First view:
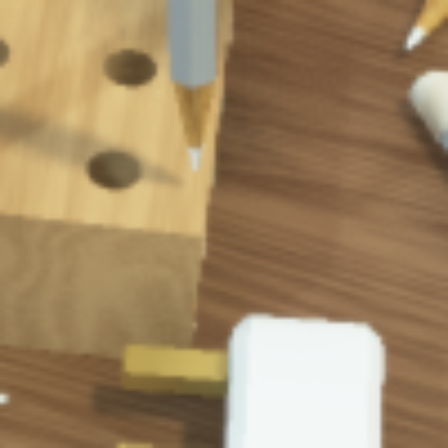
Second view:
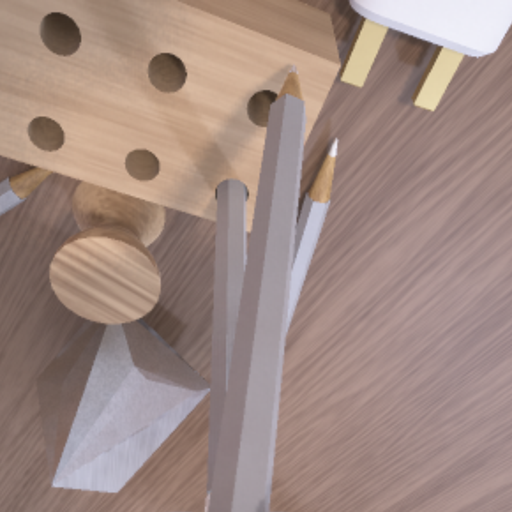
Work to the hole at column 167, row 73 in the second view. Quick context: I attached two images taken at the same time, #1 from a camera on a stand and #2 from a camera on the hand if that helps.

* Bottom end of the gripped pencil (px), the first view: (195, 168)
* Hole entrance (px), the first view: (130, 68)
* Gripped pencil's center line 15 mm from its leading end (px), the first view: (194, 94)
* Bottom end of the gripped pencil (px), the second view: (294, 66)
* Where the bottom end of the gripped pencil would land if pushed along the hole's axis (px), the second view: (293, 58)
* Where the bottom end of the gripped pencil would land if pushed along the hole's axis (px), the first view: (193, 186)

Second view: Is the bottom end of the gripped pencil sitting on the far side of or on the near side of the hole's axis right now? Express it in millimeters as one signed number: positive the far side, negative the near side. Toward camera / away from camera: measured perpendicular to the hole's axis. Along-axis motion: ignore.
-4.2

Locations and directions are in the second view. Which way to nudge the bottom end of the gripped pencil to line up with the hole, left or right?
Left

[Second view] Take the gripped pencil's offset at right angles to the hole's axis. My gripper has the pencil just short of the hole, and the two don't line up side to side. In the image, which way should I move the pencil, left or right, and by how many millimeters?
Left, 29.8 mm

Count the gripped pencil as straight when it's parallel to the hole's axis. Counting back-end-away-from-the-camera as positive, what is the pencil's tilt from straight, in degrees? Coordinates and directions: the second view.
4 degrees

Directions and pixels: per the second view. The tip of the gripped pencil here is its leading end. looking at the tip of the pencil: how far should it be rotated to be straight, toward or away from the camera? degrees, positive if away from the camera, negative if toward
+4°

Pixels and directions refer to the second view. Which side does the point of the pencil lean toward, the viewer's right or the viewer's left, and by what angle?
The viewer's right, 6°

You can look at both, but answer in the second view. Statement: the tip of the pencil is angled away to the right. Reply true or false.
true

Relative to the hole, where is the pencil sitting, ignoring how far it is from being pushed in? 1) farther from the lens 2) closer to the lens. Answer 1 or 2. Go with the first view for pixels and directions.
2

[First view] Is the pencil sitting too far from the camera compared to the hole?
No

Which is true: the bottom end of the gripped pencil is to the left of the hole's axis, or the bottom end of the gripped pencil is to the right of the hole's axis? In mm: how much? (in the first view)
12.3 mm right

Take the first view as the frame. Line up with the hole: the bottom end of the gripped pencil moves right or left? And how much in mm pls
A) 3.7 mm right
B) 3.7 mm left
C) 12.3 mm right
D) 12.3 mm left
D
